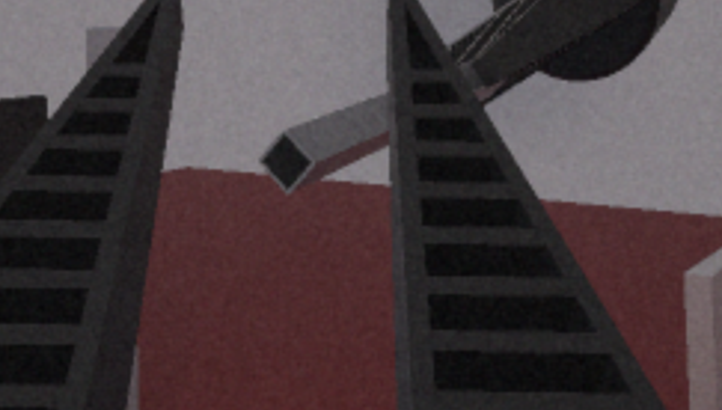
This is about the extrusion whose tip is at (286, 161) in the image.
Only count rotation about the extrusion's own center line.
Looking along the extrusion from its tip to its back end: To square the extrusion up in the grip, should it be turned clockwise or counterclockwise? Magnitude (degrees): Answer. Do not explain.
13° clockwise
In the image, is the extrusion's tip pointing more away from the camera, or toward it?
Toward
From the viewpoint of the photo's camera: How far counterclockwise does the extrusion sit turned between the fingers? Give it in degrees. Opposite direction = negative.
13
